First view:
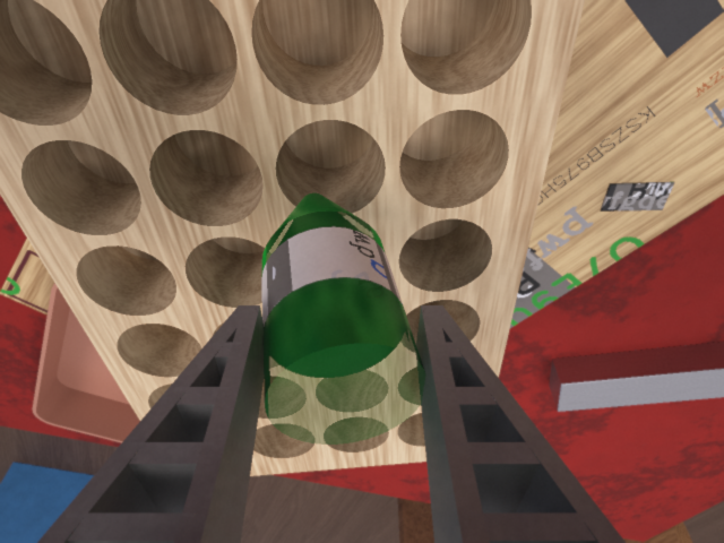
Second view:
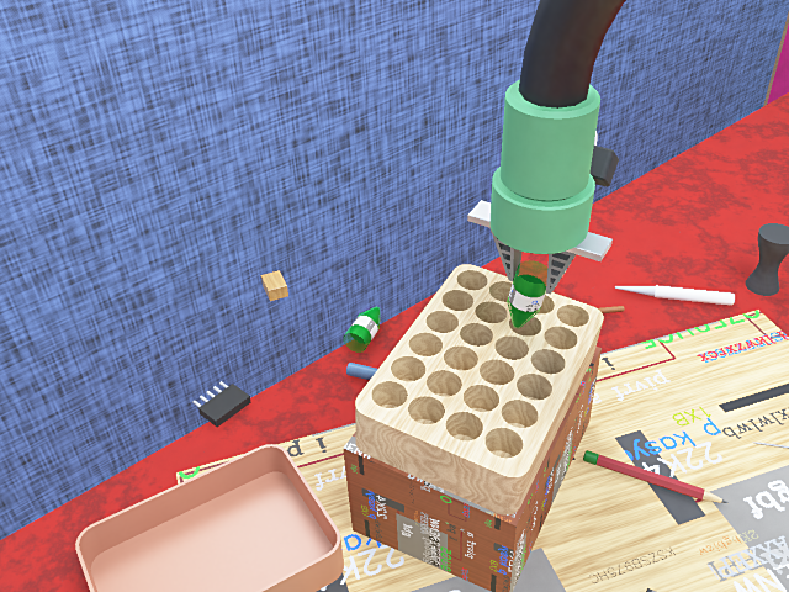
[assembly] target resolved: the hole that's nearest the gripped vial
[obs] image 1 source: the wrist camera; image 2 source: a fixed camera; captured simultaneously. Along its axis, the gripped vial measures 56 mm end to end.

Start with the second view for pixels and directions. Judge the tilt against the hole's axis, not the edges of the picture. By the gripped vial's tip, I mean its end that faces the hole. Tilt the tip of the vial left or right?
Right

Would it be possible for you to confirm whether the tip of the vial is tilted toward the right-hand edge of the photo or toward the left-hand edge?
It is tilted toward the left-hand edge.

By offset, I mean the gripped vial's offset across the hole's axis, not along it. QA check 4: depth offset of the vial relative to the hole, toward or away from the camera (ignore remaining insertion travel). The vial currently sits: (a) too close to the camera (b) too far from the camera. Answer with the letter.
a

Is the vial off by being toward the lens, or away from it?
Toward the lens, 6 mm.
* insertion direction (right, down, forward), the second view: [-0.03, 0.75, 0.66]
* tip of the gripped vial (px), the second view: (516, 325)
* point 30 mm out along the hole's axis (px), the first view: (334, 251)

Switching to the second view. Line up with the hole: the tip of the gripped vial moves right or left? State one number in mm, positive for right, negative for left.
6
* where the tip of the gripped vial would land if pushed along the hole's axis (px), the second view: (516, 328)
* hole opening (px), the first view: (330, 172)
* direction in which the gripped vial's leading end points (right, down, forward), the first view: [-0.16, -0.63, 0.76]
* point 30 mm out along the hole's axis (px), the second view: (531, 295)
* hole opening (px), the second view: (525, 324)
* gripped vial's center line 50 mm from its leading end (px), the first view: (342, 368)
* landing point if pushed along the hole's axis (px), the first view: (313, 198)
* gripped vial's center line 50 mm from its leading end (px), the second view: (532, 278)

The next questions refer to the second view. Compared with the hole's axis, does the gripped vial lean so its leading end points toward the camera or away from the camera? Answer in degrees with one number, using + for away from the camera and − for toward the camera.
1
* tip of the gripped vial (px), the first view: (313, 204)
